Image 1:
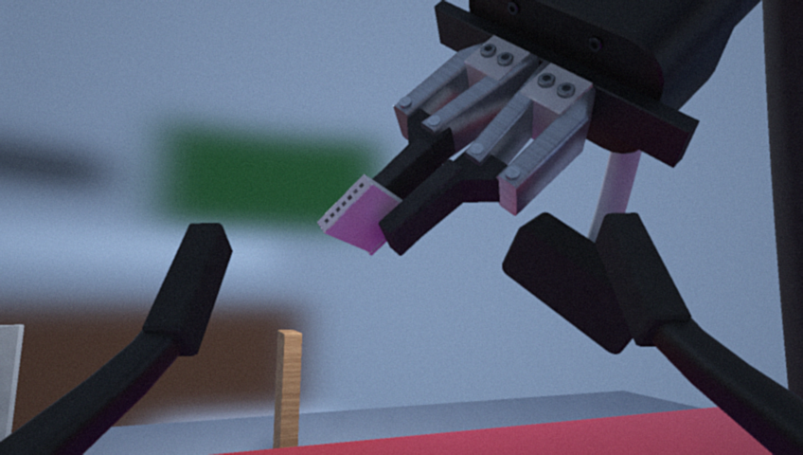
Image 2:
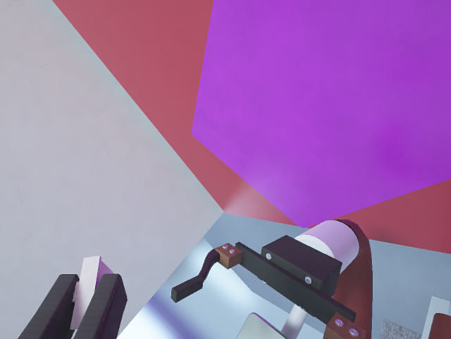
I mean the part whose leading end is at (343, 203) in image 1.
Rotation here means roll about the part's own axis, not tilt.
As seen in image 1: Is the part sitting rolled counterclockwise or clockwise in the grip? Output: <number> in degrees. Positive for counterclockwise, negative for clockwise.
-9
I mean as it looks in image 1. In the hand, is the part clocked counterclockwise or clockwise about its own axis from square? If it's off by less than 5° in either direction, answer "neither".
clockwise
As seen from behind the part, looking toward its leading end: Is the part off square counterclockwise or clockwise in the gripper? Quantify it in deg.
counterclockwise, 9°
